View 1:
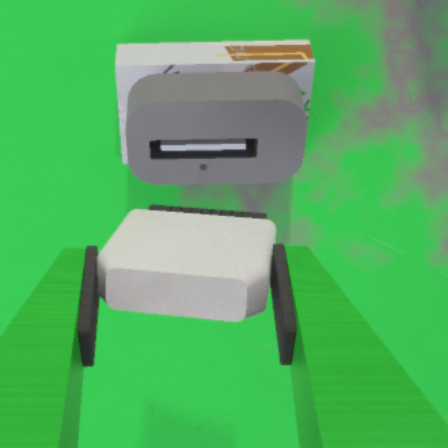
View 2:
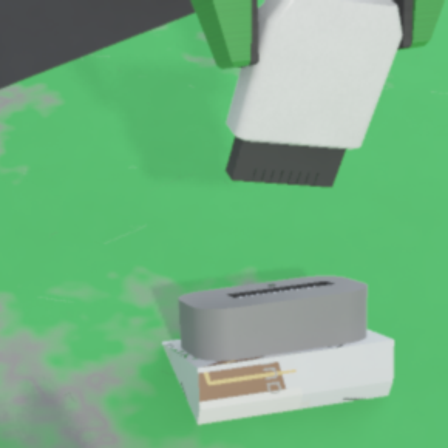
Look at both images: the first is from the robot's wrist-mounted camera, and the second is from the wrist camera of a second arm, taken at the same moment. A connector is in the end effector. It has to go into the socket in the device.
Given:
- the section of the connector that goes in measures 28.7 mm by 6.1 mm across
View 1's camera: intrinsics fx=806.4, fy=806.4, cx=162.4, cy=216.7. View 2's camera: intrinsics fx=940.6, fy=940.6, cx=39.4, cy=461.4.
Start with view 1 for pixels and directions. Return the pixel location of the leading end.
[207, 220]

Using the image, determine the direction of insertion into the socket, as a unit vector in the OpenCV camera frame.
[0.00, -0.67, 0.75]

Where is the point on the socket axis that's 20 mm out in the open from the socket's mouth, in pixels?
[206, 196]

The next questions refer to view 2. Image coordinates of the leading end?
[278, 179]

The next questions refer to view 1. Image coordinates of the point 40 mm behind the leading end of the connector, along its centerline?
[180, 283]

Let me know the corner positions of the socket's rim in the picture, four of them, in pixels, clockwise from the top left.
[149, 140], [258, 138], [256, 157], [150, 159]

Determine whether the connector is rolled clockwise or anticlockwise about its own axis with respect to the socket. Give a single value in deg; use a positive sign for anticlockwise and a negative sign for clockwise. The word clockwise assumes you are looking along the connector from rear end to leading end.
-1

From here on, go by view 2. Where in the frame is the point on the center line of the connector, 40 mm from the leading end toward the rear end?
[330, 20]

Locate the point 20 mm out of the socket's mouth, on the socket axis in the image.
[279, 214]

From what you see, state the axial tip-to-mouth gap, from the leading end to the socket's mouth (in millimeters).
28.9 mm

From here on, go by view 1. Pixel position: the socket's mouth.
[203, 149]

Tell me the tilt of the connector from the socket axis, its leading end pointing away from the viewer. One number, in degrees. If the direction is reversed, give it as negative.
24

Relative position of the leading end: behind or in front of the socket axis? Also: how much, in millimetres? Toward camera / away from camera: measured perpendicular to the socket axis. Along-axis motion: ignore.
0.0 mm

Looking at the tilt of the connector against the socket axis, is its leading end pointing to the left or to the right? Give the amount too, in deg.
right, 9°

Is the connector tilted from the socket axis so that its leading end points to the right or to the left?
right

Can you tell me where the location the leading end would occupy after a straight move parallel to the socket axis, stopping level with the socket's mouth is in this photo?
[203, 149]

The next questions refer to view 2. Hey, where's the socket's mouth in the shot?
[280, 289]

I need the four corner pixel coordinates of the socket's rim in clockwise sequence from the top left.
[225, 294], [325, 280], [336, 284], [233, 298]

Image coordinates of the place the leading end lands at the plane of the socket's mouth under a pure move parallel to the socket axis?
[280, 289]
